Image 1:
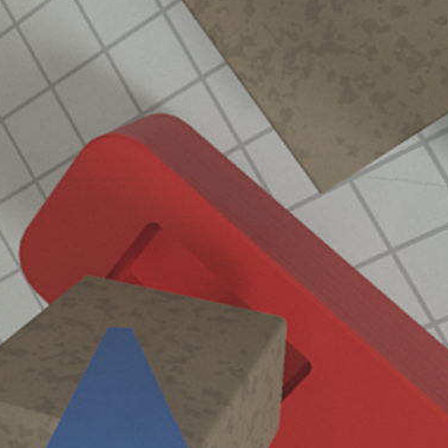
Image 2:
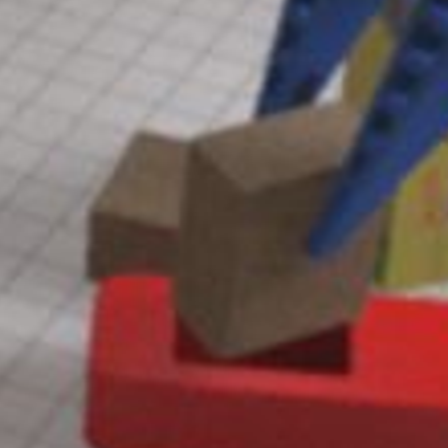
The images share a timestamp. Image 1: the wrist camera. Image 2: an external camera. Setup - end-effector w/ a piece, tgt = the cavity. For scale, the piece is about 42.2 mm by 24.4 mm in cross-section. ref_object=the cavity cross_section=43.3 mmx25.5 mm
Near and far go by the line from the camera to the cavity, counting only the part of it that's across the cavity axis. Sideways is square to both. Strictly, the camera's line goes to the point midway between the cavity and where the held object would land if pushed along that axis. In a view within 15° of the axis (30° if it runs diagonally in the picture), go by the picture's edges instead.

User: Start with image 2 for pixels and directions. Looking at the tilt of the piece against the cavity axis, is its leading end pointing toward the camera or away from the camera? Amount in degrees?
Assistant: away, 1°

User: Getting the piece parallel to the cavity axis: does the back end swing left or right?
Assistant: left

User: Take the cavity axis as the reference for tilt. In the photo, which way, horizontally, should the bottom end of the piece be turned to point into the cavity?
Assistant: Right

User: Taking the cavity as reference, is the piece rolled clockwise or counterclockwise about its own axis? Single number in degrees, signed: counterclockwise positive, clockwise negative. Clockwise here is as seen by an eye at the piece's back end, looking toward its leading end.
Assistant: 34

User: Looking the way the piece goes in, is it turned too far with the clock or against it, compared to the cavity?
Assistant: Against it
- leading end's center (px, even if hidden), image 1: [178, 350]
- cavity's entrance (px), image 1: [195, 331]
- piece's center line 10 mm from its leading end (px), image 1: [158, 373]
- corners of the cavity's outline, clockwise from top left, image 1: [151, 217], [316, 367], [239, 445], [87, 300]
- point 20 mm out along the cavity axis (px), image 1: [156, 372]
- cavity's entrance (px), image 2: [263, 338]
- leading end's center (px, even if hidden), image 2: [266, 310]
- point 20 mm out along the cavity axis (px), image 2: [270, 272]
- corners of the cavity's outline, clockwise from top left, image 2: [177, 301], [352, 315], [352, 378], [171, 363]
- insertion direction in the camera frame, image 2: [-0.01, 0.78, 0.62]
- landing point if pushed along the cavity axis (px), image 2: [263, 339]
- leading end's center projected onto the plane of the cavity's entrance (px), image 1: [194, 333]

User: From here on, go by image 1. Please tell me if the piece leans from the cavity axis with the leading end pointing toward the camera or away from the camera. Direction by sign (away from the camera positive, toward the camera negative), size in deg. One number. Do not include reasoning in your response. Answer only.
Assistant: -1
